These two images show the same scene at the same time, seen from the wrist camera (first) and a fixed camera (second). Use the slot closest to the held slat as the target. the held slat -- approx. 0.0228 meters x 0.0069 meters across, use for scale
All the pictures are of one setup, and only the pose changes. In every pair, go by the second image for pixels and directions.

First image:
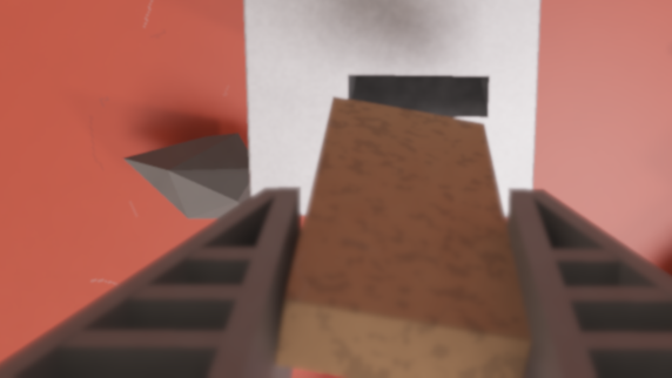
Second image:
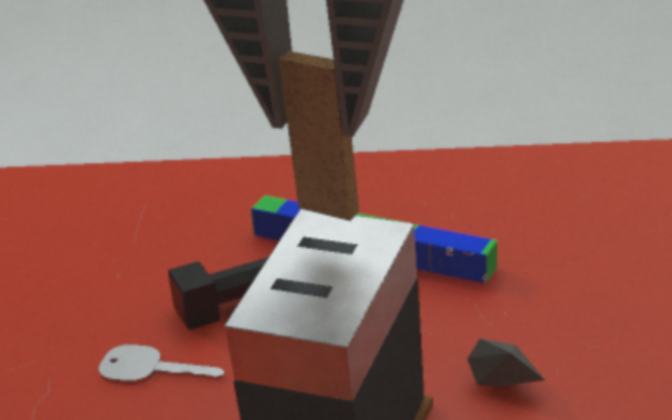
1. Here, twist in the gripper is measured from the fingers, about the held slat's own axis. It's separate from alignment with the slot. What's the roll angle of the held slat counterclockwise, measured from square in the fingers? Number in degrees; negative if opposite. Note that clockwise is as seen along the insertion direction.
-10.2
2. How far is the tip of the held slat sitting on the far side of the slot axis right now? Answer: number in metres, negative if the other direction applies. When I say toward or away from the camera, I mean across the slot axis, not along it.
-0.0004
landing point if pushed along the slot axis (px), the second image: (332, 245)

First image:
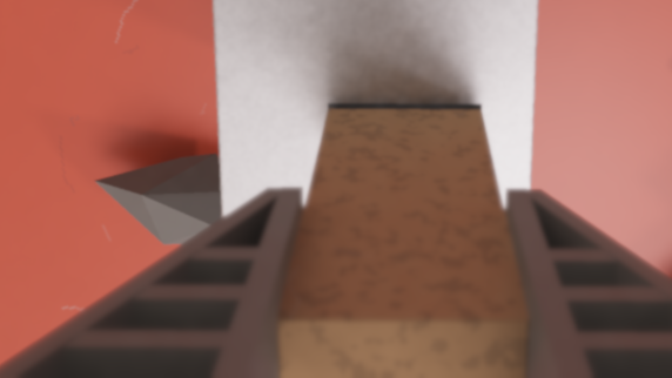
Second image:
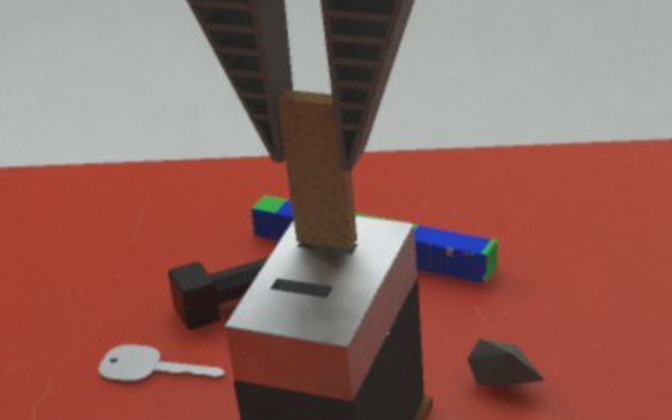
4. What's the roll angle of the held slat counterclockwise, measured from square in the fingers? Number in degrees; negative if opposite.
0.0
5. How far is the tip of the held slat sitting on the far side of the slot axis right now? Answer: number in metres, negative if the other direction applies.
0.0000
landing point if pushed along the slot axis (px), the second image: (327, 245)

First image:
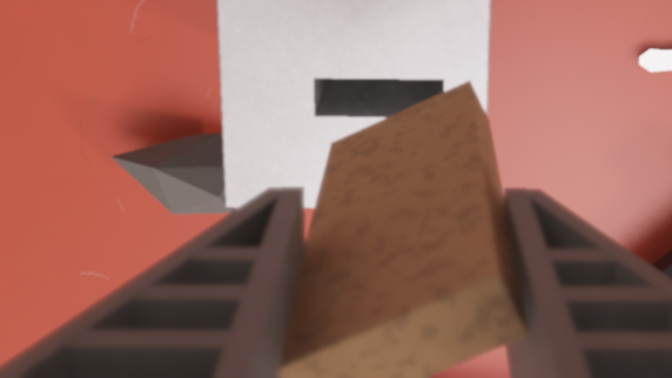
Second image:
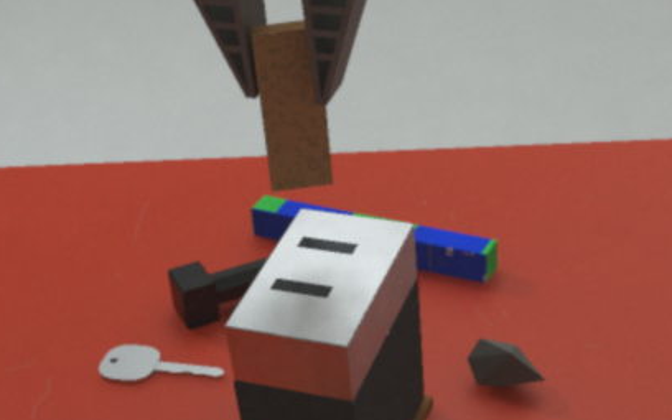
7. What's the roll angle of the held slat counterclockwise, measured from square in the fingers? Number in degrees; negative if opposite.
26.1
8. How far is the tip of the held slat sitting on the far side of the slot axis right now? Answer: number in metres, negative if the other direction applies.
-0.0016
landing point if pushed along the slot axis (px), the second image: (309, 249)

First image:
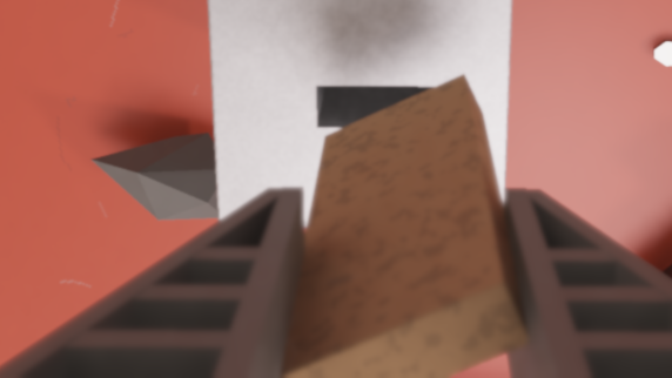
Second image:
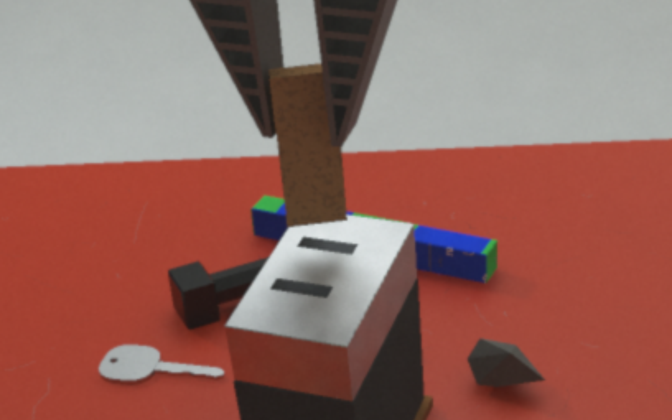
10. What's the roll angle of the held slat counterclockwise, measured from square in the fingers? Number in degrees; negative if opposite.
25.7
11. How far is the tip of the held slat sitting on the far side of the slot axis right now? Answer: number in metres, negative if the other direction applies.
-0.0007
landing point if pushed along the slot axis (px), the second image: (319, 247)
